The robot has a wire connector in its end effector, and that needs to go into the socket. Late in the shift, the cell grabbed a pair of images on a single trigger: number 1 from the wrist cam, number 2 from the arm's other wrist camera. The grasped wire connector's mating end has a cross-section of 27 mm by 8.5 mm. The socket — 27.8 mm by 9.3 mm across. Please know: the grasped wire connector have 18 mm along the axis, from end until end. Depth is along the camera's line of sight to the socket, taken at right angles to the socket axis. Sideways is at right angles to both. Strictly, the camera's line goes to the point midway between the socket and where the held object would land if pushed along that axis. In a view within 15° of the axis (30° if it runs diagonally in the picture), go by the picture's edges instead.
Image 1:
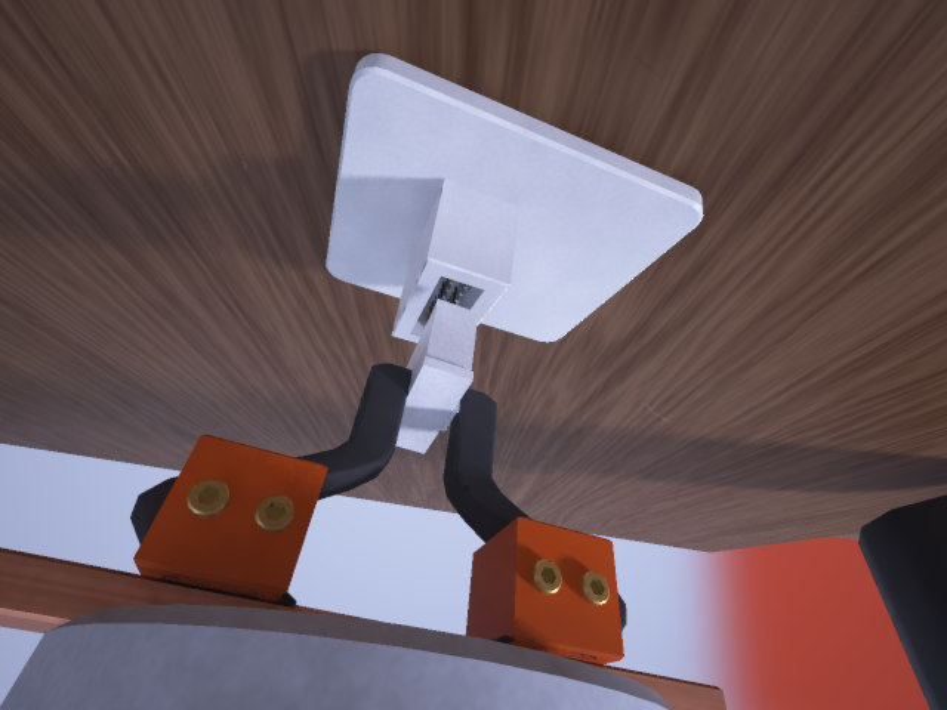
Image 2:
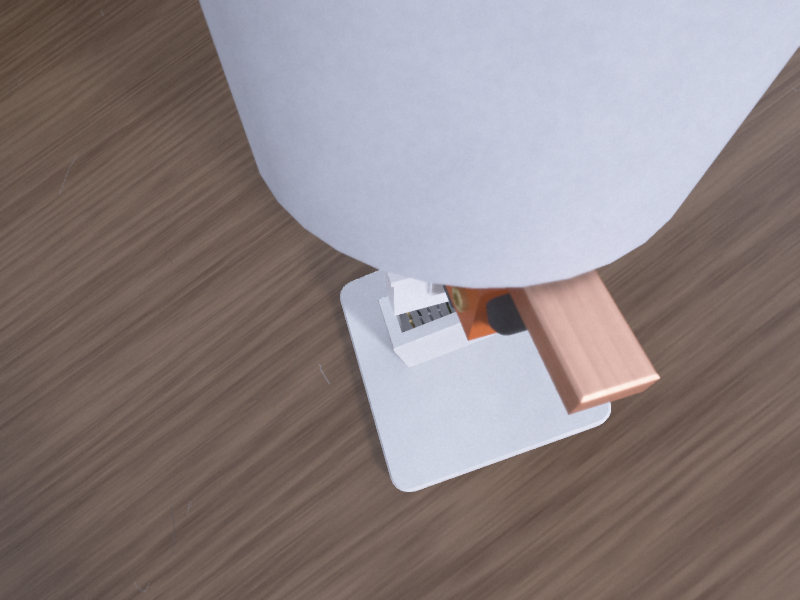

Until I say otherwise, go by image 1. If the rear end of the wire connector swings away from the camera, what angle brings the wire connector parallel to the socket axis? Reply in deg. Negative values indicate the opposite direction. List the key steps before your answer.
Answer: Leading end at [437, 346]
10 mm back along its center line: [430, 382]
If it were straight, that would be at [429, 388]
The difference has a component of 4.8 px toward the camera
At about 1.8 px/mm, that's 4.8 / 1.8 = 2.7 mm
Its rear end leans asin(2.7 / 10) = 16° that way, so its leading end points away from the camera
Final answer: +16

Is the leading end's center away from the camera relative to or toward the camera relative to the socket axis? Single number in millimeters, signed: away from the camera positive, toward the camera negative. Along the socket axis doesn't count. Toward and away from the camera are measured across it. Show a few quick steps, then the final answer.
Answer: Image 1: leading end at [437, 346], socket at [443, 314]
Image 2: leading end at [436, 290], socket at [440, 301]
Let g be the gap along the axis, d the offset away from image 1's camera, and s the offset to the right in image 1
s ≈ 0.0 mm
In image 1 it looks 7.1 mm out along the axis: 0.86 g + 0.51 d = 7.1
In image 2 it looks 0.2 mm across the axis (right is positive): -0.99 d + 0.14 s = 0.2
Solving: g = 8.4 mm, d = -0.2 mm
Final answer: -0.2
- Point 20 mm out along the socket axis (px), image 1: [427, 396]
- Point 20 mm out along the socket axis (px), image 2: [428, 273]
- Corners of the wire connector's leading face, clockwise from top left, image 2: [385, 290], [476, 267], [487, 291], [394, 316]
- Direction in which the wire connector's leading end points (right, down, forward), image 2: [0.00, 0.50, 0.87]
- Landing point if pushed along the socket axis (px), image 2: [441, 301]
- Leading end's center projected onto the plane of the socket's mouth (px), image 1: [443, 314]
